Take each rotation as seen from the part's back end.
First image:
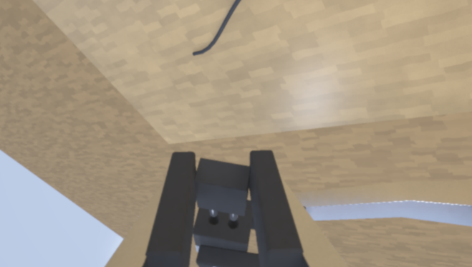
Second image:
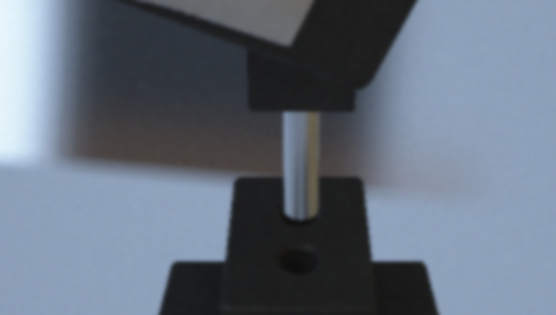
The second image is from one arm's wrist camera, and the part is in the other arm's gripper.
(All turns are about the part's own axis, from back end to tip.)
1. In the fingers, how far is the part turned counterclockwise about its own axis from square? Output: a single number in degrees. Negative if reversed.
-13
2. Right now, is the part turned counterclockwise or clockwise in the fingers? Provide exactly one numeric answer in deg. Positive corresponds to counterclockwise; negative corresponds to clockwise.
-13
